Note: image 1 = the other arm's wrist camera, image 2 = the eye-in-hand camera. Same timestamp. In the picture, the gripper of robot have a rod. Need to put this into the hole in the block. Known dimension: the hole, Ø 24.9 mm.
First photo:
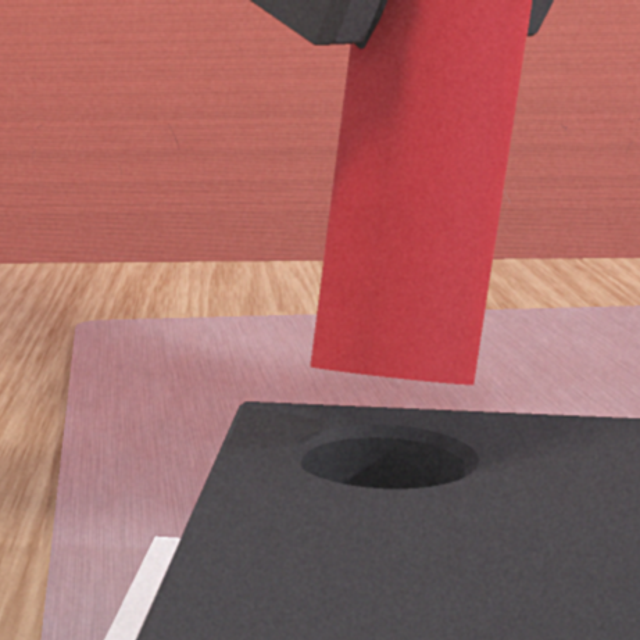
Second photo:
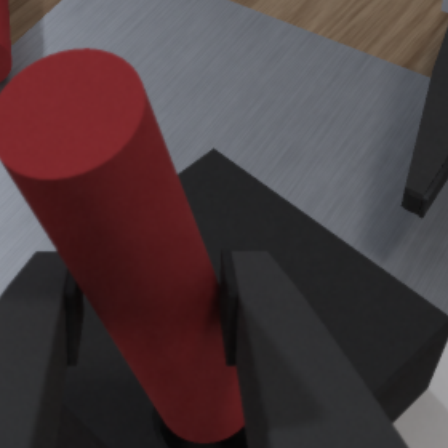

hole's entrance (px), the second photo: [208, 417]

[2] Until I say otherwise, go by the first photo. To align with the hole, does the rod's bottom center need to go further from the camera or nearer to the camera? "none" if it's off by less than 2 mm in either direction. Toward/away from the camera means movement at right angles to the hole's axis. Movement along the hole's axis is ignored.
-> none
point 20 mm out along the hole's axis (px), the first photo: [392, 324]
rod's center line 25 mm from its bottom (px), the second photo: [185, 351]

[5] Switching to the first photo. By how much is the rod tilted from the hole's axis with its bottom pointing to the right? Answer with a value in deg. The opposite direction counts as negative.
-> -4

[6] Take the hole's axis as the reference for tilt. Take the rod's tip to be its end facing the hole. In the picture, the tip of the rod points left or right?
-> left
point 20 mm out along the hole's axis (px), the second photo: [212, 375]
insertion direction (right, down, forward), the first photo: [0.02, 0.91, 0.41]
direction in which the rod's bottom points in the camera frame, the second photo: [0.24, 0.51, 0.83]
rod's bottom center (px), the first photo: [391, 375]
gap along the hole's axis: 12.0 mm
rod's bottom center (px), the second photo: [206, 394]

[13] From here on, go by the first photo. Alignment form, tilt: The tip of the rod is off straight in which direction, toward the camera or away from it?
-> The tip is off straight by 15° toward the camera.

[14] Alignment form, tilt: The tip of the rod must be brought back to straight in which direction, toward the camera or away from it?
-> The tip must be brought back 15° away from the camera.
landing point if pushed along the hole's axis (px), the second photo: [204, 419]
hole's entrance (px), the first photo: [383, 454]
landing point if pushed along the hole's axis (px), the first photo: [386, 452]
